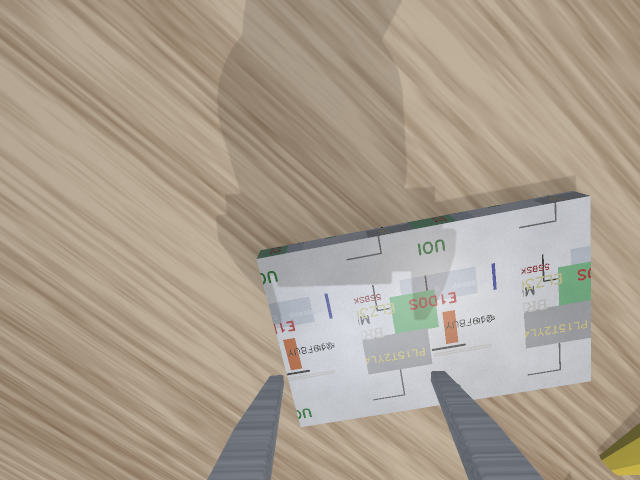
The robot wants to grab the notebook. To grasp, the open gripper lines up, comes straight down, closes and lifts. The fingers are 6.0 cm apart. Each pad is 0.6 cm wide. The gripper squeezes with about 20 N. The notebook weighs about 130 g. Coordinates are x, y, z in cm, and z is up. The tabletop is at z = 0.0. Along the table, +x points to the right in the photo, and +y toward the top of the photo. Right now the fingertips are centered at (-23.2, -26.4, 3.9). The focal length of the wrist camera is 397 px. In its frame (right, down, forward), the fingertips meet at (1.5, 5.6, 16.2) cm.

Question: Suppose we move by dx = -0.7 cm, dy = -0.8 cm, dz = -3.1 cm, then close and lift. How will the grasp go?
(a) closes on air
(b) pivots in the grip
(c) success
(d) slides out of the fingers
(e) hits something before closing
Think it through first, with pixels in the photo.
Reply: Open fingertips: (275, 352) and (398, 349)
Their height above the table: 0.7 cm
Way in: a finger hits the notebook at (407, 358).
Answer: e

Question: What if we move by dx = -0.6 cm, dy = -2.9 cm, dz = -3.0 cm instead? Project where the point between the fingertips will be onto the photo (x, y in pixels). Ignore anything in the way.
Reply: (339, 389)

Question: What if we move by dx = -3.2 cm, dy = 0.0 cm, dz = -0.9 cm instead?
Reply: (281, 364)

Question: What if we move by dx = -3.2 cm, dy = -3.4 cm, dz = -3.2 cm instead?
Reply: (287, 394)

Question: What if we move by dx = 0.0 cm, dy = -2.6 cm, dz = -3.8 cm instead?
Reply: (349, 375)

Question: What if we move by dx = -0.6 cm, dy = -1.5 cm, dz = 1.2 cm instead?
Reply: (342, 429)

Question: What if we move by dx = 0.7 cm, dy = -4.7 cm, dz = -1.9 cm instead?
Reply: (365, 435)

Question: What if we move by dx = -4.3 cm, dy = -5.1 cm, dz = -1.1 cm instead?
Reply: (261, 453)

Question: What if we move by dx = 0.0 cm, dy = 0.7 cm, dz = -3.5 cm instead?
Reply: (352, 319)
